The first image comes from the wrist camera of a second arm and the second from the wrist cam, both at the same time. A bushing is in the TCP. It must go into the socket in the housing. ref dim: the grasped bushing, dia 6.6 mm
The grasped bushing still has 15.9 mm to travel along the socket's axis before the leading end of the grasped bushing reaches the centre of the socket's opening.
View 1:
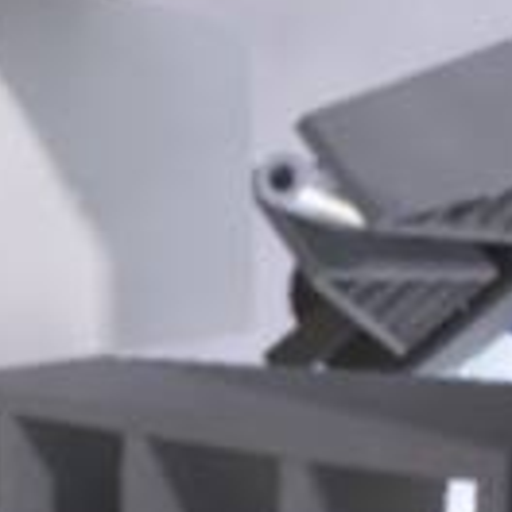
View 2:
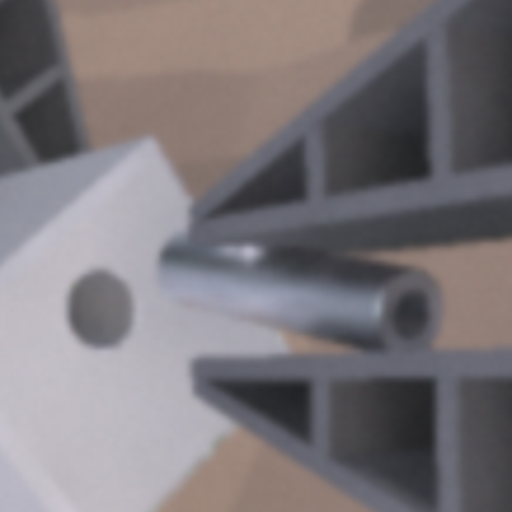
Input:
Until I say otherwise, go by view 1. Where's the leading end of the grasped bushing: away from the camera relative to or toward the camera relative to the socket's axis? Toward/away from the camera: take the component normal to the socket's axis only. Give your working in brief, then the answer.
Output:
View 1: tip at (281, 178), socket at (188, 182)
View 2: tip at (189, 267), socket at (103, 309)
Let g be the gap along the axis, d the offset away from view 1's camera, and s the offset downward in view 1
s ≈ -1.0 mm
In view 1 it looks 11.5 mm out along the axis: 0.58 g - 0.82 d - 0.01 s = 11.5
In view 2 it looks 7.6 mm out along the axis: 0.53 g + 0.52 d - 0.67 s = 7.6
Solving: g = 15.8 mm, d = -2.8 mm
=> toward
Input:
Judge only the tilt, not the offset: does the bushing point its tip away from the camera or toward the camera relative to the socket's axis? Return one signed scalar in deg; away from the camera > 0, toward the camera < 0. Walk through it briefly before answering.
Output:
Tip at (281, 178)
20 mm back along its center line: (336, 202)
If it were straight, that would be at (354, 183)
The difference has a component of 15.9 px away from the camera
At about 6.35 px/mm, that's 15.9 / 6.35 = 2.5 mm
Its rear end leans asin(2.5 / 20) = 7° that way, so its tip points toward the camera
=> -7
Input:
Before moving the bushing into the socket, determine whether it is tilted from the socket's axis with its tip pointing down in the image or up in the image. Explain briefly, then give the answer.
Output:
Tip at (281, 178)
20 mm back along its center line: (336, 202)
If it were straight, that would be at (354, 183)
The difference has a component of 20.2 px down in the image
At about 7.32 px/mm, that's 20.2 / 7.32 = 2.8 mm
Its rear end leans asin(2.8 / 20) = 8° that way, so its tip points up in the image
=> up
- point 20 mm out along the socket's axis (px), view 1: (278, 186)
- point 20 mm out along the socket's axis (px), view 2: (230, 298)
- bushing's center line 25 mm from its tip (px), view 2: (387, 309)
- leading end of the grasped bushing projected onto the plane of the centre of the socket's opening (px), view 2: (92, 279)
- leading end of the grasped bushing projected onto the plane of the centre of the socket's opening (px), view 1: (209, 174)
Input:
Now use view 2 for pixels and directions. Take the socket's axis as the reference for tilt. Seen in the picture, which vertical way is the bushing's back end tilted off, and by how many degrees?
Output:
Down, 11°
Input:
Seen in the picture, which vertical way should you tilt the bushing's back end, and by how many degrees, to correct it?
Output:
Up, 11°
